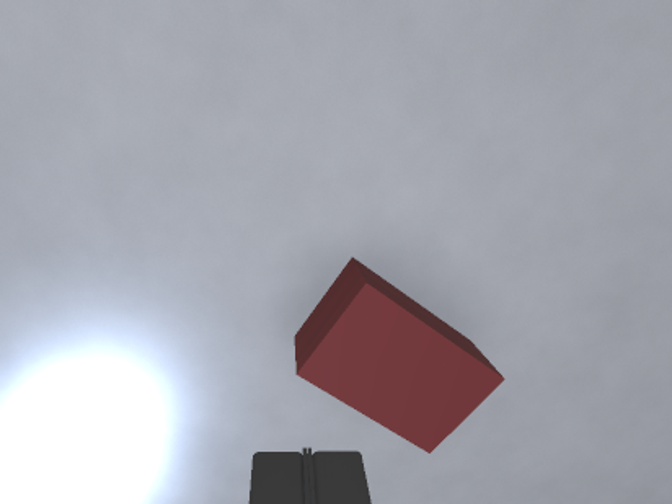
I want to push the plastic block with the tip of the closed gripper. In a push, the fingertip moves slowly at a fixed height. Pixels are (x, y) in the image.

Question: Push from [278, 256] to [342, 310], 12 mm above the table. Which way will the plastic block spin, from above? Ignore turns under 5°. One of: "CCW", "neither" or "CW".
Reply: neither
